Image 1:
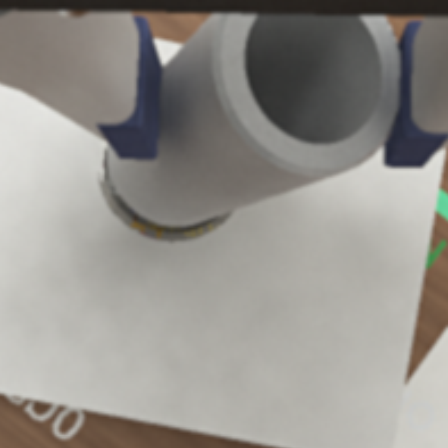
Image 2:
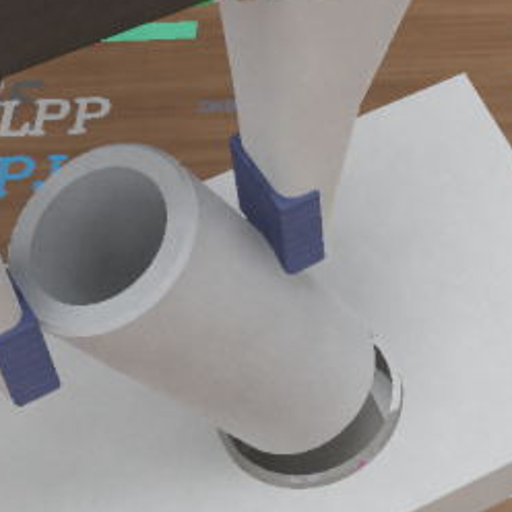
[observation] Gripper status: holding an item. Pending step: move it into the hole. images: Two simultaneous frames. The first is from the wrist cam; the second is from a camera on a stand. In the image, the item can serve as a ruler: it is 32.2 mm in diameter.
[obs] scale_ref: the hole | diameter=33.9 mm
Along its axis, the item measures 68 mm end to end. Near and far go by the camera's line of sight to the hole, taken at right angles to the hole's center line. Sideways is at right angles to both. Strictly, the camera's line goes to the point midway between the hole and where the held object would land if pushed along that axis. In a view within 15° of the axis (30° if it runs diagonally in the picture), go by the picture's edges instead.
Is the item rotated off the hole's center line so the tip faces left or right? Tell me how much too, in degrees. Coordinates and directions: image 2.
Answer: Right, 15.7 degrees
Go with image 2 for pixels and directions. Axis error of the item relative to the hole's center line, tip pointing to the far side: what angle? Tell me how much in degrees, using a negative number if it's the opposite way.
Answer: 1.4
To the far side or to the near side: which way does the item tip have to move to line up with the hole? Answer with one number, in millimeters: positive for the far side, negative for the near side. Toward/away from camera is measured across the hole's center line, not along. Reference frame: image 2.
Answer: -1
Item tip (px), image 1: (174, 157)
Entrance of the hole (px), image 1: (173, 164)
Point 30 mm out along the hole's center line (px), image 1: (179, 130)
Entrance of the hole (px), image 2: (307, 396)
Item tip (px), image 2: (297, 373)
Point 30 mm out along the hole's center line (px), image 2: (275, 322)
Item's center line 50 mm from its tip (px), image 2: (160, 278)
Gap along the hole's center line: 9 mm
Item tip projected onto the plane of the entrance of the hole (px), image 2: (306, 394)
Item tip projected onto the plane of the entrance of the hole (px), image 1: (173, 166)
